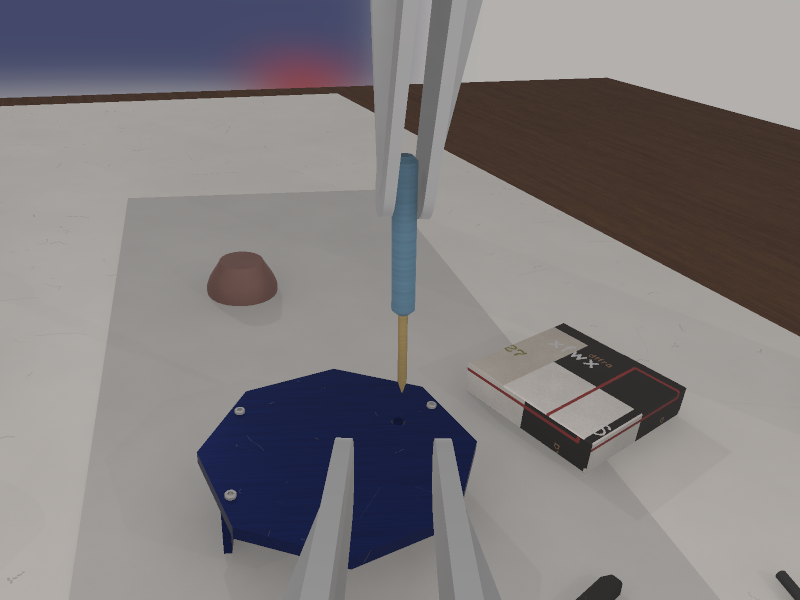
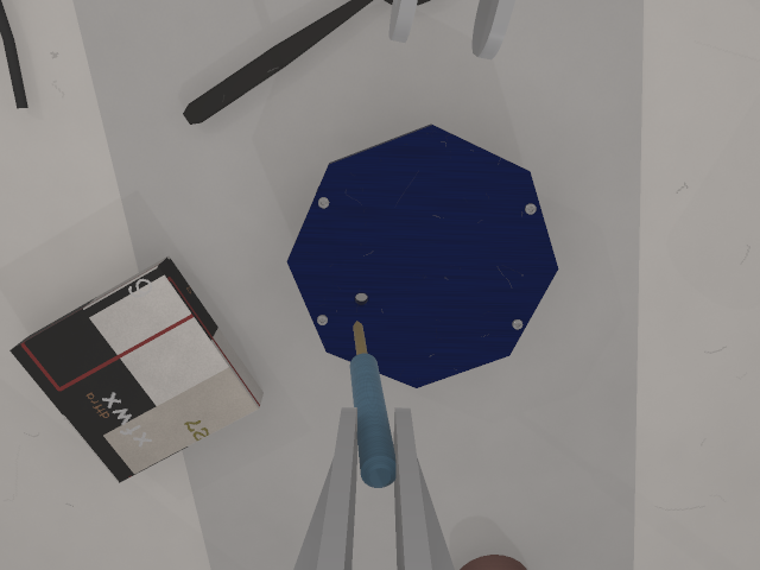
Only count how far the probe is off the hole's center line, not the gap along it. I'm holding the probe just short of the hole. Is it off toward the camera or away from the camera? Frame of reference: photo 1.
It's off away from the camera.
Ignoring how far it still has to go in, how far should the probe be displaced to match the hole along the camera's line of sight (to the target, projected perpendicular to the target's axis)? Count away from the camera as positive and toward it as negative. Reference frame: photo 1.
-6 mm
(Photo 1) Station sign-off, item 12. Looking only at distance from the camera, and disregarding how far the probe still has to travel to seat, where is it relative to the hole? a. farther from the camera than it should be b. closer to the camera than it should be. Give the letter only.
a
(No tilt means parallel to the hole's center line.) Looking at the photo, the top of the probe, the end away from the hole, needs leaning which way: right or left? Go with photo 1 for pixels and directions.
right
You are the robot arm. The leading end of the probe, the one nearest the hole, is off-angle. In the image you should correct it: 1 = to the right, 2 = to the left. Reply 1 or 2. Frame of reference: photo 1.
2
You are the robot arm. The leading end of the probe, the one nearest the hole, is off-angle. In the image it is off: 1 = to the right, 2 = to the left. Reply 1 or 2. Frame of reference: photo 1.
1
